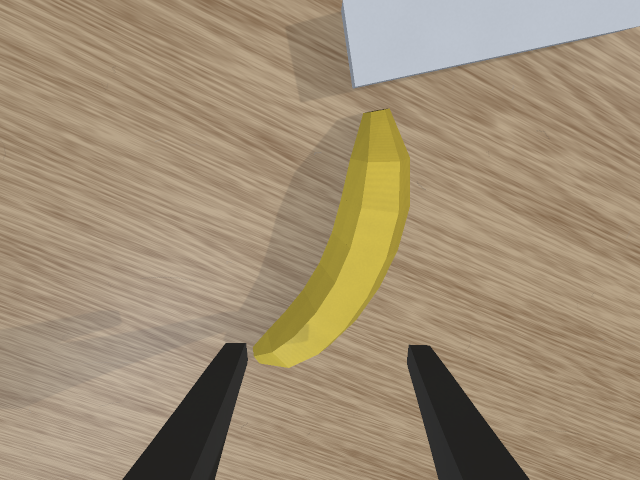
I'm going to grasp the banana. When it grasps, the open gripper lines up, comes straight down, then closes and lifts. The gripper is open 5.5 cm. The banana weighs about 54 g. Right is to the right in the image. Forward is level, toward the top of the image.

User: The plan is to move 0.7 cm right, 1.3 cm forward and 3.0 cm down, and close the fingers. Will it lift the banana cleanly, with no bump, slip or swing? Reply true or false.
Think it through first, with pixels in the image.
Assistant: Open fingertips: (277, 277) and (411, 278)
Their height above the table: 2.3 cm
Way in: clear.
The fingers overlap it by 0.3 cm from their tips.
They meet a corner or a slope.
That's too steep for friction to hold.
Answer: false
